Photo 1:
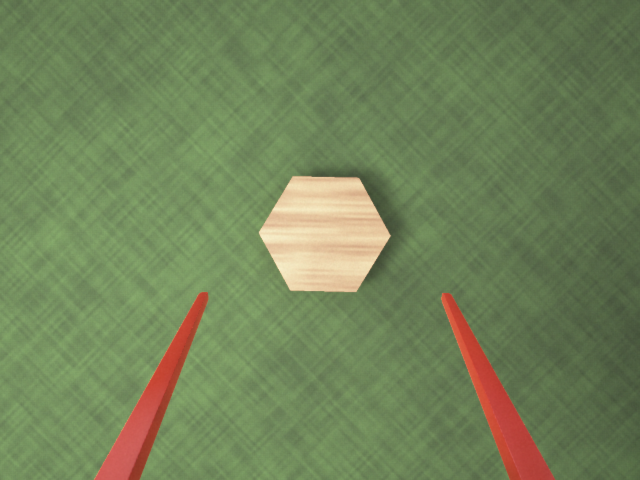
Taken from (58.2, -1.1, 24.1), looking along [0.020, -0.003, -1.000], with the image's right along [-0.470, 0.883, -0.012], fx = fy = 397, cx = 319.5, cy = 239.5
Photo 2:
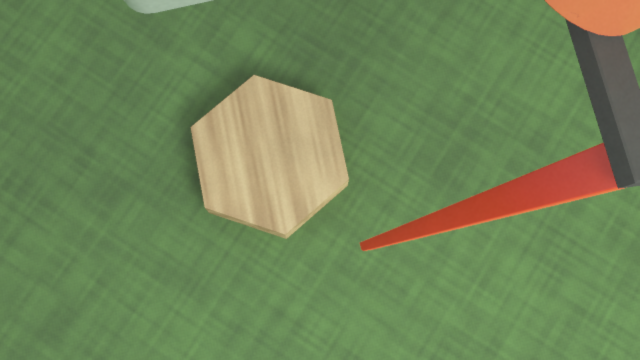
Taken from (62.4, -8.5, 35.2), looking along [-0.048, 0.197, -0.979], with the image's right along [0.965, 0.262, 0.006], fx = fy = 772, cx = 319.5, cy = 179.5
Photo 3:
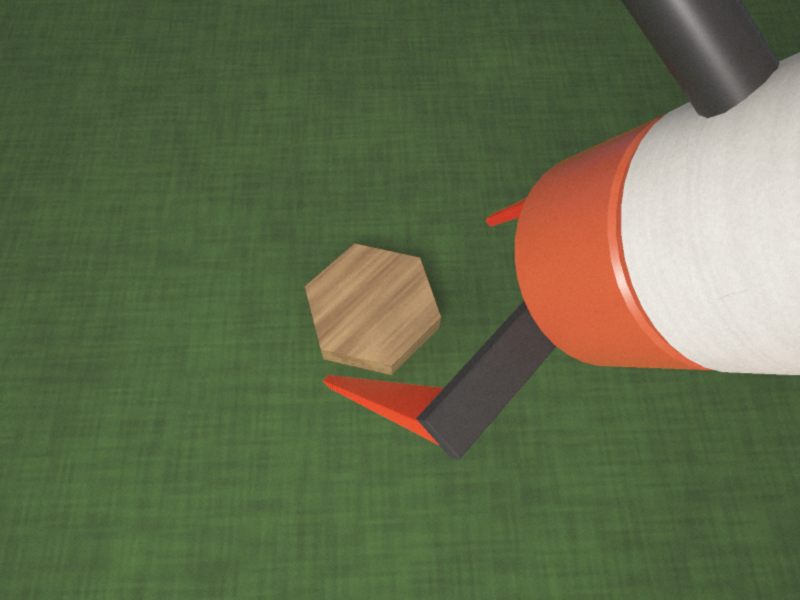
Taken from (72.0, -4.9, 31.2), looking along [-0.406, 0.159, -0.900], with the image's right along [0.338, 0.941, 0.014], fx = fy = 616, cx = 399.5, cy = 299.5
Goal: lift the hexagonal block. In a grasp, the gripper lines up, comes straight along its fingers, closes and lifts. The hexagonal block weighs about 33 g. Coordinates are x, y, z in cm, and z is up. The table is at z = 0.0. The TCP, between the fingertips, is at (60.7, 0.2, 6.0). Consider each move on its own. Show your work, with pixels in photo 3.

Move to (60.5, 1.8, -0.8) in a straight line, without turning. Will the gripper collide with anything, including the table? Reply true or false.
Path of the gripper's tip: (414, 295) to (434, 338)
Height above the table: 6.0 cm to -0.8 cm
After 6.2 cm, a finger hits the table at (364, 410).
Answer: true

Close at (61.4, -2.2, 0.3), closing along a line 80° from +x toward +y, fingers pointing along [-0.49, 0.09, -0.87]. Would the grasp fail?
Open fingertips: (270, 383) and (471, 353)
Their height above the table: 0.3 cm
Way in: clear.
The fingers overlap it by 1.2 cm from their tips.
They only catch its edge, so the first finger pushes it aside.
Answer: Yes.

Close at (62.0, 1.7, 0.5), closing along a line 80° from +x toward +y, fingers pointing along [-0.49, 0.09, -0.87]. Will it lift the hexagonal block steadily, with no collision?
Open fingertips: (345, 369) and (542, 340)
Their height above the table: 0.5 cm
Way in: clear.
The fingers overlap it by 1.1 cm from their tips.
They only catch its edge, so the first finger pushes it aside.
Answer: No

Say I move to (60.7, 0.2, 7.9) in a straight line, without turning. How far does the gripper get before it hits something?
Path of the gripper's tip: (414, 295) to (415, 276)
Height above the table: 6.0 cm to 7.9 cm
Nothing is in the way.
Answer: All the way

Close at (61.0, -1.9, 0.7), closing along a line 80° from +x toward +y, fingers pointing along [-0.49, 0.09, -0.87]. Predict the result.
Open fingertips: (272, 374) and (473, 344)
Their height above the table: 0.7 cm
Way in: clear.
The fingers overlap it by 1.1 cm from their tips.
They meet a corner or a slope.
That's too steep for friction to hold.
Answer: It slips out as the fingers close.
